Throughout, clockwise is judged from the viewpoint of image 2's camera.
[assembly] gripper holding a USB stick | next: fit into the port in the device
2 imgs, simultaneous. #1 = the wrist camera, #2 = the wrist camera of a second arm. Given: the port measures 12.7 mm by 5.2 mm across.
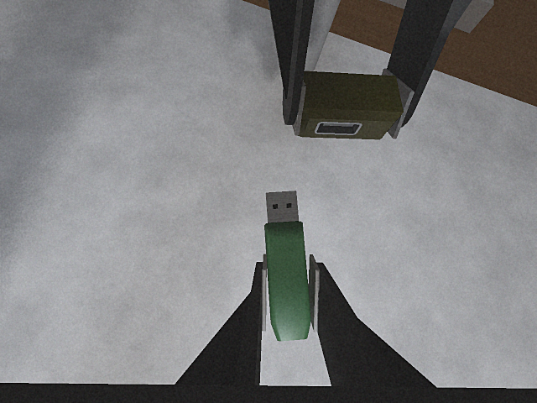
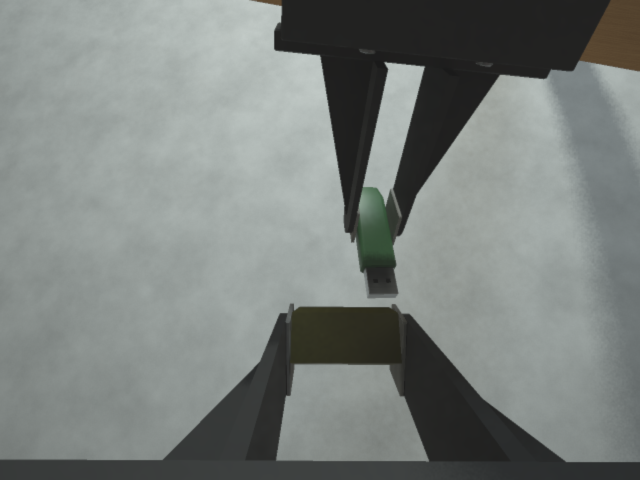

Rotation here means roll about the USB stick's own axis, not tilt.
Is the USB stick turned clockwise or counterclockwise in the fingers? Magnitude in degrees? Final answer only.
Counterclockwise, 1°
